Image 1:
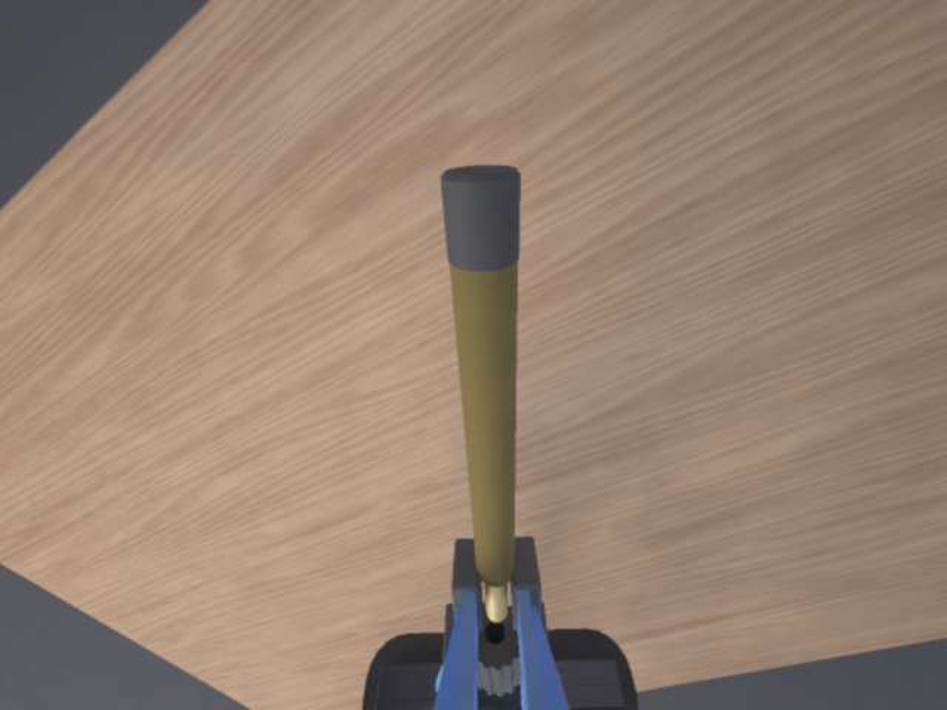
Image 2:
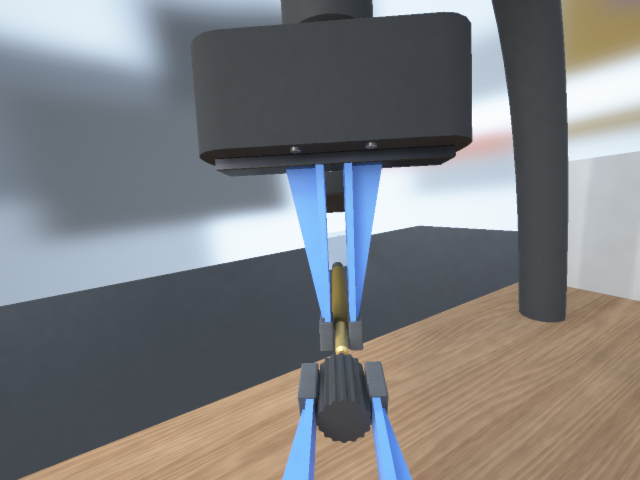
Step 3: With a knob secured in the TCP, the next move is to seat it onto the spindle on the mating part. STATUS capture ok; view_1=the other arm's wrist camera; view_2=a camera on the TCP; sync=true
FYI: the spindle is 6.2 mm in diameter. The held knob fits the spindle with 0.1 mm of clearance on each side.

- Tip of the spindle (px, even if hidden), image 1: [497, 612]
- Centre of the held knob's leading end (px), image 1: [495, 632]
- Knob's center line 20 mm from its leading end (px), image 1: [497, 657]
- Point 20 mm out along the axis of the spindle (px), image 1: [498, 641]
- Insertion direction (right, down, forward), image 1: [-0.04, -0.83, -0.55]
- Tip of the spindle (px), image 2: [342, 353]
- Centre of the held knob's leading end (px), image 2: [341, 371]
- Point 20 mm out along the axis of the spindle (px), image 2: [343, 387]
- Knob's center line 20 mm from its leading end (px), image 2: [344, 414]
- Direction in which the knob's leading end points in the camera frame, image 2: [0.01, -0.26, 0.97]
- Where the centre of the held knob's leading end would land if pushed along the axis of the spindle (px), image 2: [340, 352]
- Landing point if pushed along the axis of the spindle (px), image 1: [494, 613]

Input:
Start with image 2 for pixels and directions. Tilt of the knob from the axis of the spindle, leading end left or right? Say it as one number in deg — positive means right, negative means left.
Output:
-1

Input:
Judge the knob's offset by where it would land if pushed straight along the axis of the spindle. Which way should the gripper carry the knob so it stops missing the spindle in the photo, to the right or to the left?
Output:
It should carry it to the right.
